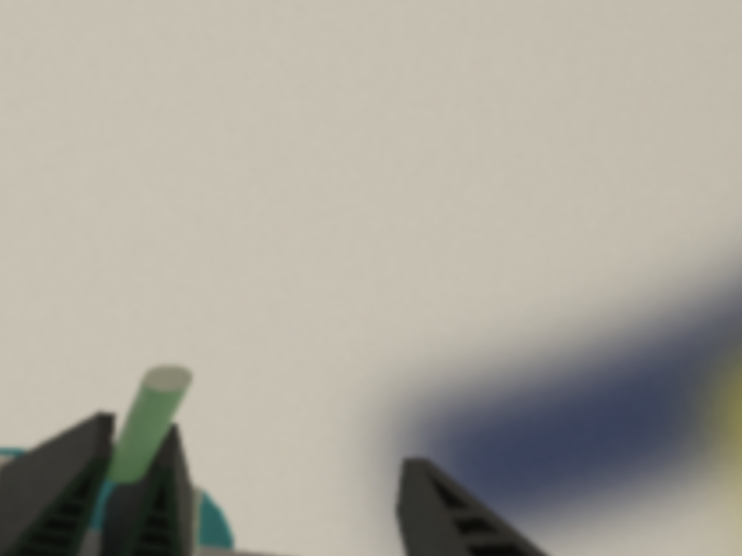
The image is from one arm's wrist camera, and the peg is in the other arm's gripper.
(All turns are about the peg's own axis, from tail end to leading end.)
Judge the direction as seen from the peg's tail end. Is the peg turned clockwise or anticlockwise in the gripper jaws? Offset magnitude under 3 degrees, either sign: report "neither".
clockwise
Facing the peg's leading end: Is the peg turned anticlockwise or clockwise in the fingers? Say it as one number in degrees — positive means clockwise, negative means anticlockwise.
-15
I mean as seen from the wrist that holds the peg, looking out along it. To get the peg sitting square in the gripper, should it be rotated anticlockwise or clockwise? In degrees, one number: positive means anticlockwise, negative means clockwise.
15
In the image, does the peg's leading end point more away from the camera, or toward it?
toward
